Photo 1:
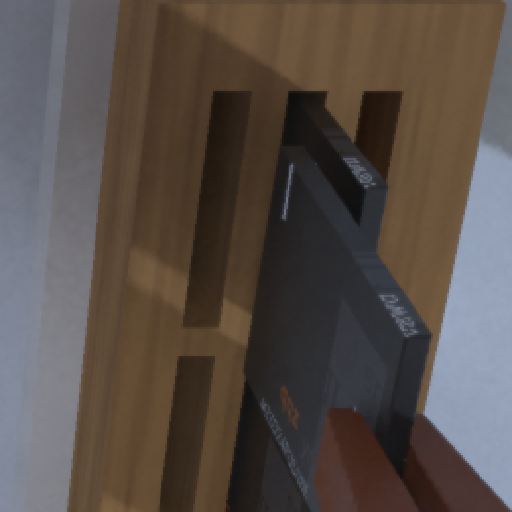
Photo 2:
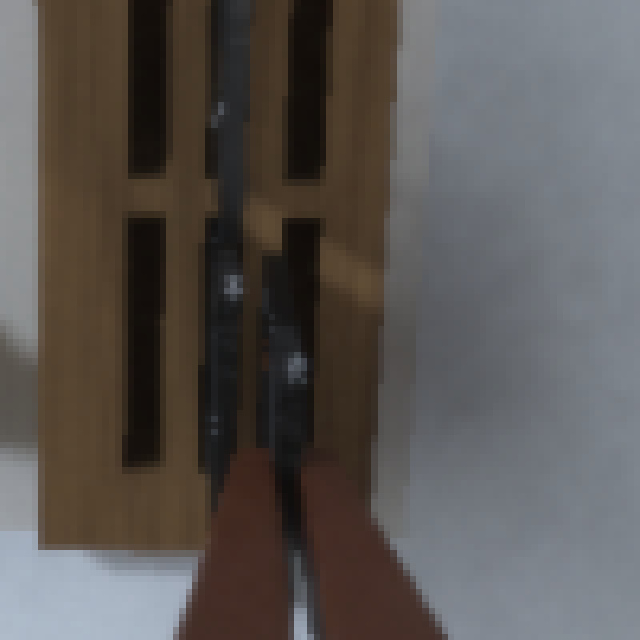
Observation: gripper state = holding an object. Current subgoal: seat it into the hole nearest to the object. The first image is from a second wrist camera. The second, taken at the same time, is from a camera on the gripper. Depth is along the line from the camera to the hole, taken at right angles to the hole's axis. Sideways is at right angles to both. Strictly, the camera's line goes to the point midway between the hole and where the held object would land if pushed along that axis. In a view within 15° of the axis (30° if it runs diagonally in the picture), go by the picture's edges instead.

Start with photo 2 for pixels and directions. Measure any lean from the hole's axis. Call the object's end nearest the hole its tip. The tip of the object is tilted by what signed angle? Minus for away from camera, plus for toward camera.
-2°
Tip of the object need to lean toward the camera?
Yes
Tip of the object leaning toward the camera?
No
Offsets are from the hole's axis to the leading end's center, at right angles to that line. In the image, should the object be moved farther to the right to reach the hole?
Yes
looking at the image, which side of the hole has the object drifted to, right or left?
left
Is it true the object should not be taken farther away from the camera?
No
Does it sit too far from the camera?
No.
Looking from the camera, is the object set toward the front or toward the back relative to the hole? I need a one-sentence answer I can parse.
It is set toward the front.
